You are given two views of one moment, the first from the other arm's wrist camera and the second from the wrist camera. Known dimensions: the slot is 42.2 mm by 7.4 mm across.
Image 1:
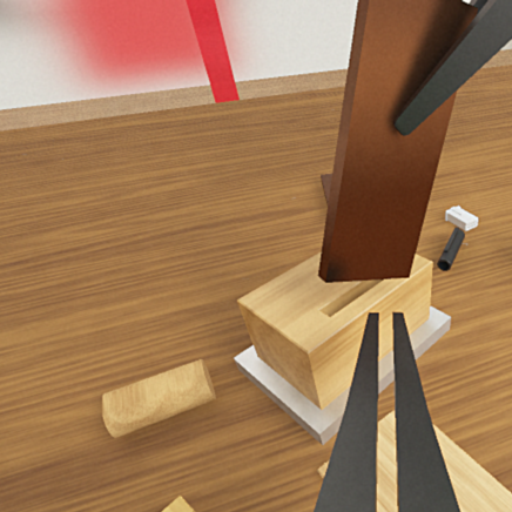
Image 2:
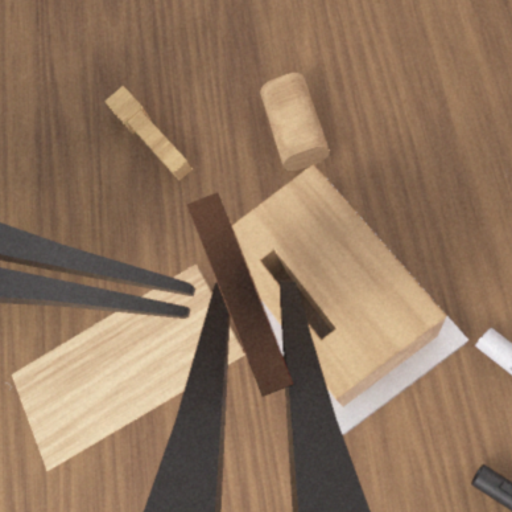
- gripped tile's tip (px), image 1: [366, 277]
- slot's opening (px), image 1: [357, 290]
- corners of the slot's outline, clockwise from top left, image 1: [318, 309], [381, 267], [392, 273], [329, 316]
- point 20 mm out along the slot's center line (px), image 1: [353, 255]
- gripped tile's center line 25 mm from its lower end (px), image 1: [377, 219]
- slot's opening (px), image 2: [296, 292]
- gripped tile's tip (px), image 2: [247, 288]
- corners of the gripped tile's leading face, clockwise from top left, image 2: [218, 239], [235, 232], [275, 336], [259, 343]
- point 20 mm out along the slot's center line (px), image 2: [289, 278]
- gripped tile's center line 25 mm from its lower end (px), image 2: [246, 289]
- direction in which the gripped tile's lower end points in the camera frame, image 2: [0.00, -0.01, 1.00]
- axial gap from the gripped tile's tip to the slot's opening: 19.3 mm
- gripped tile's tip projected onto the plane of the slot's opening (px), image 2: [257, 300]
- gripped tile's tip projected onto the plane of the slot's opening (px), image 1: [368, 311]

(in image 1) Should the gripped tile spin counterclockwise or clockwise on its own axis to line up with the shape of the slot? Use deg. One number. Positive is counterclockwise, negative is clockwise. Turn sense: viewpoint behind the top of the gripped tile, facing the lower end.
15.4

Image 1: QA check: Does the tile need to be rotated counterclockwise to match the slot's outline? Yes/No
Yes

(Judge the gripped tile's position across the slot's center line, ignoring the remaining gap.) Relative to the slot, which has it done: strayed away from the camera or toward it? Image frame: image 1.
toward

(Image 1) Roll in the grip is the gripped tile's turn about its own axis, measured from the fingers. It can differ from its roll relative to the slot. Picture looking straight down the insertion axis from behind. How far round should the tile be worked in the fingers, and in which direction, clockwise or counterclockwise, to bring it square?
21.1° clockwise

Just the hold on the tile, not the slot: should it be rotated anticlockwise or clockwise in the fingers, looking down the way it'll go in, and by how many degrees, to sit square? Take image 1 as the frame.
Clockwise, 21.1°

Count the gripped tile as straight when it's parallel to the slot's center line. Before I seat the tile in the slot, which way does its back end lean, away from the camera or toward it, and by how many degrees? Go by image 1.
Away from the camera, by 14.4 degrees.

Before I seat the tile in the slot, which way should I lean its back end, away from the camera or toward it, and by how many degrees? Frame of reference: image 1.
Toward the camera, by 14.4 degrees.

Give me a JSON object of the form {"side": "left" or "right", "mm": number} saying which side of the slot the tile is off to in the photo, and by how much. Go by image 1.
{"side": "right", "mm": 4.4}

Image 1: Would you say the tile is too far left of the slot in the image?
No

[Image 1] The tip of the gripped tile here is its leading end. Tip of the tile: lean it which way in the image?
Right

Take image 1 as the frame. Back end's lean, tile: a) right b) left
a

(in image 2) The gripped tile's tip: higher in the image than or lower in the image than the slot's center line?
lower

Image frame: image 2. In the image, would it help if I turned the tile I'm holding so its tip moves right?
Yes

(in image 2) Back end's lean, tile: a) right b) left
a
